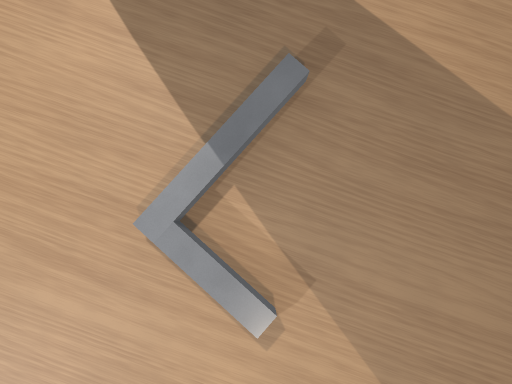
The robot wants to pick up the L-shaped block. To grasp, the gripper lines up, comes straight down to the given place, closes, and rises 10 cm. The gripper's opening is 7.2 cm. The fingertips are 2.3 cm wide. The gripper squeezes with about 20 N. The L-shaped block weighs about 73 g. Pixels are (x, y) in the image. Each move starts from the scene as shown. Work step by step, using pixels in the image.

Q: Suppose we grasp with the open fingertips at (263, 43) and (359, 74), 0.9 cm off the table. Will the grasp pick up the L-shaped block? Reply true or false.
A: Way in: clear.
The fingers overlap it by 0.8 cm from their tips.
They meet a corner or a slope.
That's too steep for friction to hold.
Answer: false

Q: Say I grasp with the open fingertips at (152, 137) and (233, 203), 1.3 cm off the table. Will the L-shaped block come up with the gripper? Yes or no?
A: Way in: clear.
The fingers overlap it by 0.5 cm from their tips.
Width at the pads: 1.8 cm
Once gripped, the pads press on it head-on.
Weight: about 73 g
Center of mass: (221, 195), 2.0 cm horizontally from the middle of where it's gripped
The pads can hold that.
Answer: Yes

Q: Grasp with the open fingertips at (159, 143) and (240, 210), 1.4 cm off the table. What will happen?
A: Way in: clear.
The fingers overlap it by 0.3 cm from their tips.
Width at the pads: 1.8 cm
Once gripped, the pads press on it head-on.
Weight: about 73 g
Center of mass: (221, 195), 2.0 cm horizontally from the middle of where it's gripped
The pads can hold that.
Answer: It's held firmly, and lifts cleanly.

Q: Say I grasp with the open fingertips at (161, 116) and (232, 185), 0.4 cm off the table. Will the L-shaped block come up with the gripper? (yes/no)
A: Way in: clear.
The fingers overlap it by 1.3 cm from their tips.
Width at the pads: 1.9 cm
Once gripped, the pads press on it head-on.
Weight: about 73 g
Center of mass: (221, 195), 2.3 cm horizontally from the middle of where it's gripped
The pads can hold that.
Answer: yes

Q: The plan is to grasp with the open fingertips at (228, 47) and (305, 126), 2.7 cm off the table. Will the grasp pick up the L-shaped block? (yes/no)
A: Way in: clear.
Between the pads: nothing. They close 1.0 cm short of it.
Answer: no

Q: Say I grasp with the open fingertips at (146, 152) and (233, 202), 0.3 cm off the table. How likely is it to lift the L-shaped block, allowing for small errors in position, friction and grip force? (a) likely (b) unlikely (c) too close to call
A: Way in: clear.
The fingers overlap it by 1.4 cm from their tips.
Width at the pads: 2.3 cm
Once gripped, the pads press on it head-on.
Weight: about 73 g
Center of mass: (221, 195), 2.0 cm horizontally from the middle of where it's gripped
The pads can hold that.
Answer: a
